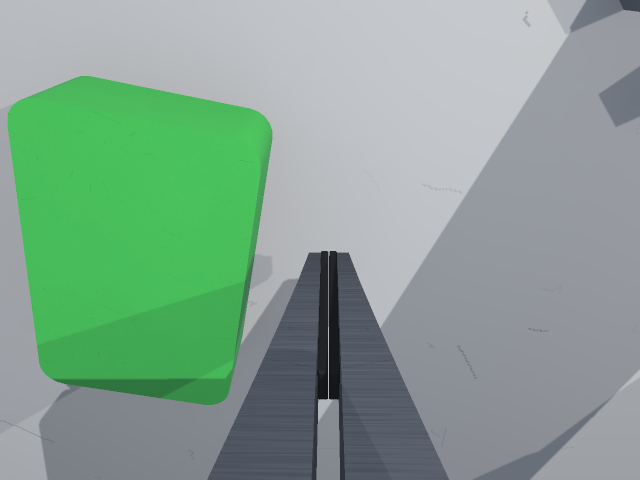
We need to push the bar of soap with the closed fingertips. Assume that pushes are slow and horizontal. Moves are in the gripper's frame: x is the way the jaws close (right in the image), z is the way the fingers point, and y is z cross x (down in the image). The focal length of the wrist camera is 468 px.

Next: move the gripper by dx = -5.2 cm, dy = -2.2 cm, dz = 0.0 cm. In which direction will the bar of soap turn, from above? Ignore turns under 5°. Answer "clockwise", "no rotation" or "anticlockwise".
anticlockwise

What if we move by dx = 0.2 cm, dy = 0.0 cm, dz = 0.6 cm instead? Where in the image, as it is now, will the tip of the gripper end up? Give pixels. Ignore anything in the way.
[335, 250]
